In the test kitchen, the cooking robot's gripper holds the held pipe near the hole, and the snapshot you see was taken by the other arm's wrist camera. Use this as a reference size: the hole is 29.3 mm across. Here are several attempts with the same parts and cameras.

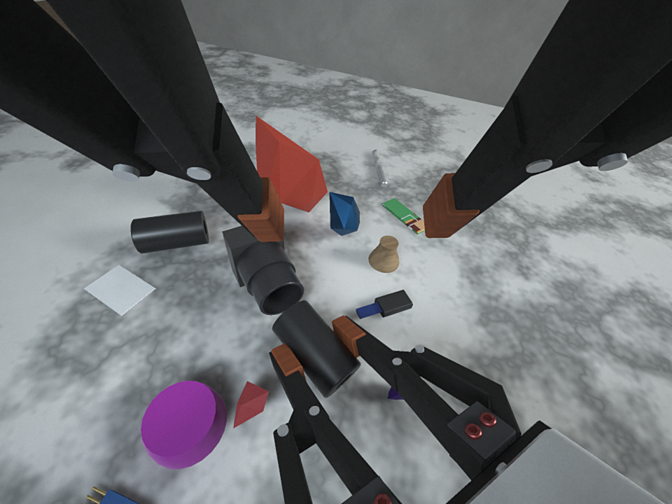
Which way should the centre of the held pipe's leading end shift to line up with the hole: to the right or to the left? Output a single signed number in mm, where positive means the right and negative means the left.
0.8

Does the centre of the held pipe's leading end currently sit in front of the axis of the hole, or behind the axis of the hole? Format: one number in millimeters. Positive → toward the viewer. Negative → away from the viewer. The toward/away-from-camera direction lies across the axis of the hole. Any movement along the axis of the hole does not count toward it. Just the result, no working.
2.2

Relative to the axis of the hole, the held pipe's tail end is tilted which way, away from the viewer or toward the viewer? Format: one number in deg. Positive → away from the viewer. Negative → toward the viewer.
9
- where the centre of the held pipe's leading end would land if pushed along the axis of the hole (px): [281, 298]
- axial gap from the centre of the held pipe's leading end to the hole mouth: 15.3 mm

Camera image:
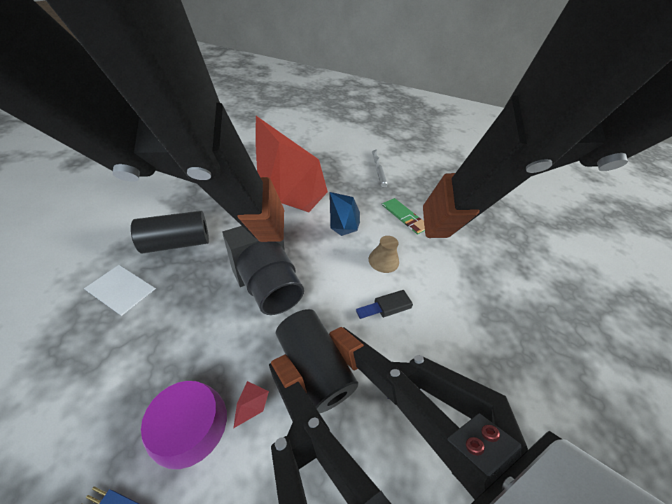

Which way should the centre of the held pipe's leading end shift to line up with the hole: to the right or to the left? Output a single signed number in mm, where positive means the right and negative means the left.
0.0

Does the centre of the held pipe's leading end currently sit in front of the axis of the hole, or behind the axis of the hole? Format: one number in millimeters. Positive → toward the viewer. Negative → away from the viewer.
0.0

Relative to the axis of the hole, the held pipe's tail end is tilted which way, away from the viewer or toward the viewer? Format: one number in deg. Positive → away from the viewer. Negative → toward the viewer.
0
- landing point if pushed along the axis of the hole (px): [282, 299]
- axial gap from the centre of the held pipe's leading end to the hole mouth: 21.3 mm

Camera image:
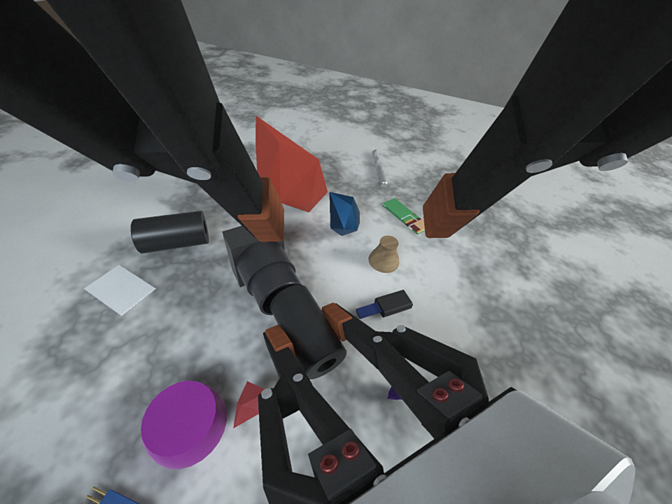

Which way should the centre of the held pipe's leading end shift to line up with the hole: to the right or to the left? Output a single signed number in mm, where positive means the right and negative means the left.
-4.0

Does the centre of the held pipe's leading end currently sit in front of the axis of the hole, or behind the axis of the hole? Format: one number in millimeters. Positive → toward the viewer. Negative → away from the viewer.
-0.7

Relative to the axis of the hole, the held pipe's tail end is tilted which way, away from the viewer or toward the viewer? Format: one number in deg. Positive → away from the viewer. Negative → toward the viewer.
0
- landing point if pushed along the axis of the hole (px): [288, 297]
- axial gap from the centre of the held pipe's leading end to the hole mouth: 2.2 mm

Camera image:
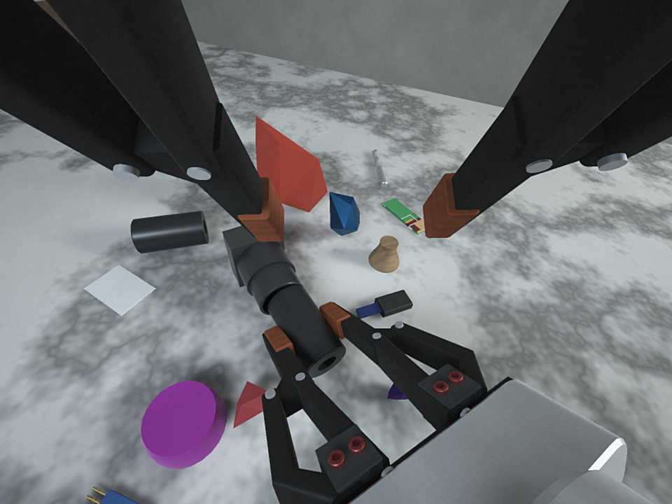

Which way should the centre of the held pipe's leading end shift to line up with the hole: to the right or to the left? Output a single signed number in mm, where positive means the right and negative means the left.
-2.3

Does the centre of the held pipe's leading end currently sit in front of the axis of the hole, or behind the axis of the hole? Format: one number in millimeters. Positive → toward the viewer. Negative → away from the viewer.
-2.0

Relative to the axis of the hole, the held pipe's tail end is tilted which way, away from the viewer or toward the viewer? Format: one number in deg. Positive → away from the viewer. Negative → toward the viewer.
1
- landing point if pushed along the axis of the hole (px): [286, 299]
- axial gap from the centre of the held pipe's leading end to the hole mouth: 0.8 mm

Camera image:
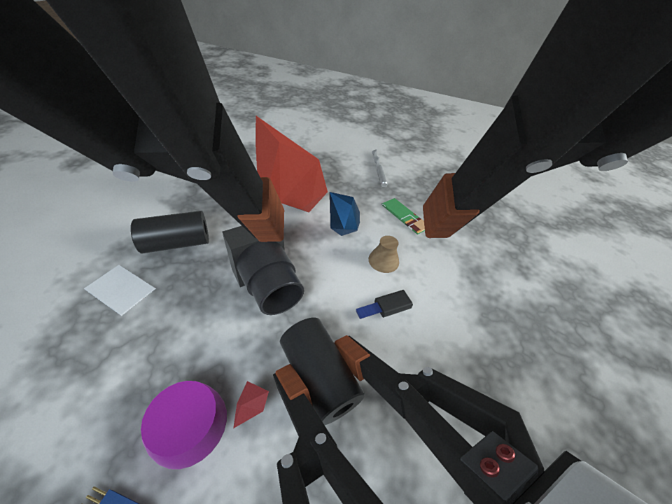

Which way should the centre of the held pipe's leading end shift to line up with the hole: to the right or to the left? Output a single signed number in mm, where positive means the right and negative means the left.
0.0

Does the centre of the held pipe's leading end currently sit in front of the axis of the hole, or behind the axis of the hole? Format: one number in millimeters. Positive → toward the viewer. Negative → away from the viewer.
0.0

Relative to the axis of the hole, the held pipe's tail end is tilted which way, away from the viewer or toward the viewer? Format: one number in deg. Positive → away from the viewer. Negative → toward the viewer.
0
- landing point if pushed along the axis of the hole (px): [282, 299]
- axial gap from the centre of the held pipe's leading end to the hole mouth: 27.9 mm

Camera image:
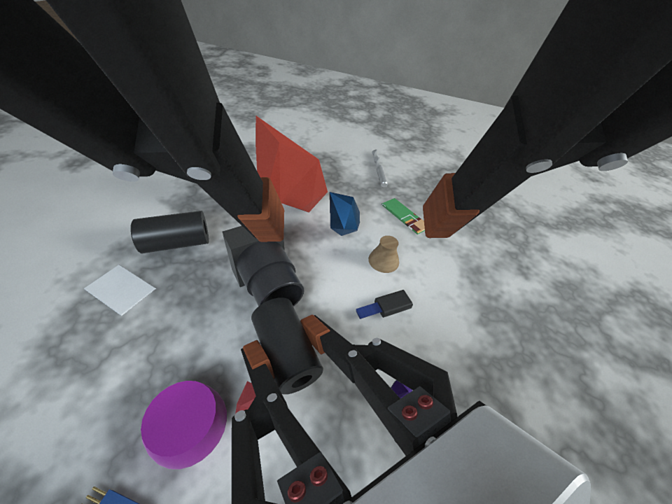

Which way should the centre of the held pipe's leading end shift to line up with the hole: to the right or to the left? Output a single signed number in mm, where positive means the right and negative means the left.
10.2

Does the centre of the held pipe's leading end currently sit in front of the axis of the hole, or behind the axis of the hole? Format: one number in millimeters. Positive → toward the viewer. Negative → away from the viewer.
-4.6

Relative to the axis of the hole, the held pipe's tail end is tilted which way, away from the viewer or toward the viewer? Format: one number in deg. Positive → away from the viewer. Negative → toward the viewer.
-1
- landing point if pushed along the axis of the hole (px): [271, 310]
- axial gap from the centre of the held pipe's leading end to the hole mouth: 1.4 mm

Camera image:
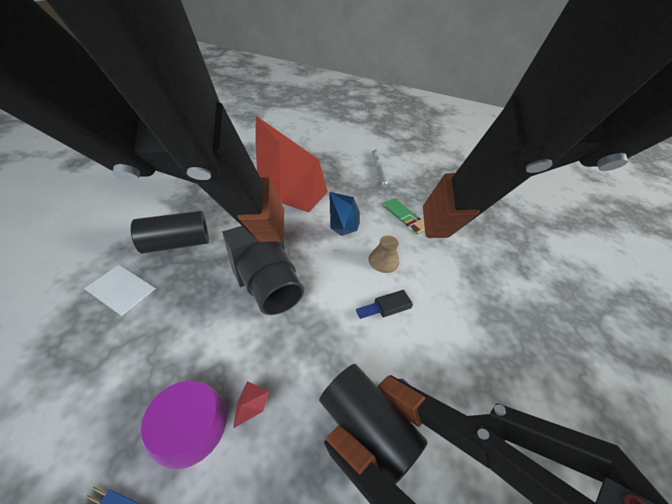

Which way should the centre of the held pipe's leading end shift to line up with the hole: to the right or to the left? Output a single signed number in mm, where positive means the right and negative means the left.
-4.8

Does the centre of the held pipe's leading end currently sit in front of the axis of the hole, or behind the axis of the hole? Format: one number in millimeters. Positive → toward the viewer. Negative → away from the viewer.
-0.8

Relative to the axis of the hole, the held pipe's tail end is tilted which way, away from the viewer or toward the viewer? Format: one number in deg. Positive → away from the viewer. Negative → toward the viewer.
3
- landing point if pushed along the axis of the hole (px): [289, 296]
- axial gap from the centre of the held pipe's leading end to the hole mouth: 66.2 mm

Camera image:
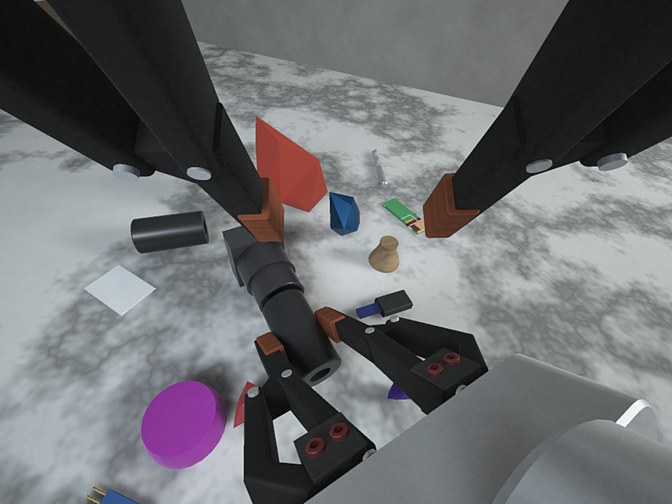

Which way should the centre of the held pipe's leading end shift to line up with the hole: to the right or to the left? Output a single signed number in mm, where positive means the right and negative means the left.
1.3

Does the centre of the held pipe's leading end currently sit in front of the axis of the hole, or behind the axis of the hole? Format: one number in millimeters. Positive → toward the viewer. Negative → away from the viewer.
5.4

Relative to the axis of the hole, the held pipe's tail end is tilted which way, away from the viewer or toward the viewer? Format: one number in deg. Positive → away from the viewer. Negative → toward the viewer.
0
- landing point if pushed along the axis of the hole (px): [279, 296]
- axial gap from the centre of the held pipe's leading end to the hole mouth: 6.6 mm
